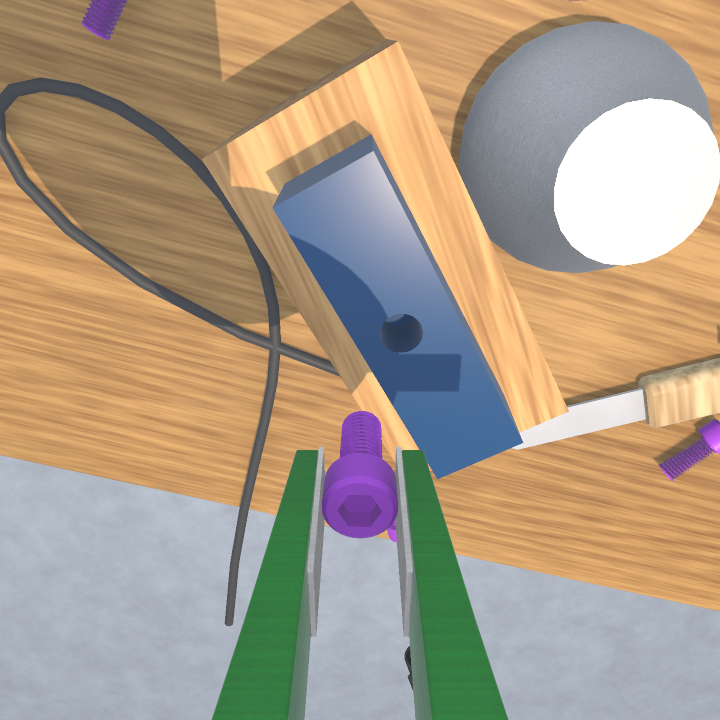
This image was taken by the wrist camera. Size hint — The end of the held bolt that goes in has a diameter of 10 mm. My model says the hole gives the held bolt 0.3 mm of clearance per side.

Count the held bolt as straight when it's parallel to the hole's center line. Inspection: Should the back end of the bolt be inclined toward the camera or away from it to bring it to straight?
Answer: The back end should be inclined 2.7° away from the camera.

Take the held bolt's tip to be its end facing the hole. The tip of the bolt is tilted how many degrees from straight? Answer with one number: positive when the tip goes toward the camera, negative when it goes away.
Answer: -2.7°

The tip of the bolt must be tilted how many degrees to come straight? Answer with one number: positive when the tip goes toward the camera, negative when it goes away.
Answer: +2.7°

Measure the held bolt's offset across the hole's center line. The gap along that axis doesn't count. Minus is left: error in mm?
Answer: -11.2 mm

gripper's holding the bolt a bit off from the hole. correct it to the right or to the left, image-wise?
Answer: to the right

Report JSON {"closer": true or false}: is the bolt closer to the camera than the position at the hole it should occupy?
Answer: {"closer": false}

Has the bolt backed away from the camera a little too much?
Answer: Yes
